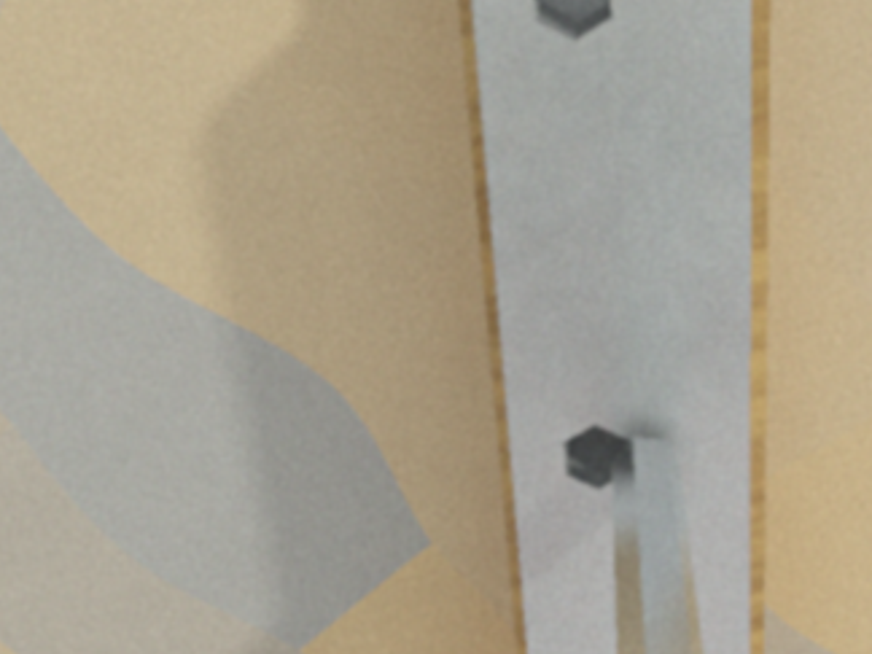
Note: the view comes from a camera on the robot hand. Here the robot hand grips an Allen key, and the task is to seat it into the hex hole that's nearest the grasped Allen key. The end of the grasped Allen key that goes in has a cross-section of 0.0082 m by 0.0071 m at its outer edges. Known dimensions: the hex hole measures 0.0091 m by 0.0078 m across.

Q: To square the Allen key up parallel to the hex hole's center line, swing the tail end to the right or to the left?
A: left

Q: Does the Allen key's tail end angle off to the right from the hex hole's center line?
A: yes

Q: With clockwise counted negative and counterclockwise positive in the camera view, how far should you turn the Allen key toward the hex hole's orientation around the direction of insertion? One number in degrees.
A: -20°

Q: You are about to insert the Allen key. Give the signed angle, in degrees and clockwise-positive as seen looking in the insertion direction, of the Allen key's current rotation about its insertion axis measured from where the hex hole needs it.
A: -20°
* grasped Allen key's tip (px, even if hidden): (645, 462)
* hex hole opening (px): (596, 457)
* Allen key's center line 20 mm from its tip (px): (653, 567)
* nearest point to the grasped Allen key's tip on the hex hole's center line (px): (596, 464)
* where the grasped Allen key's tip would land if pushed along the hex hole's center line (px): (645, 455)
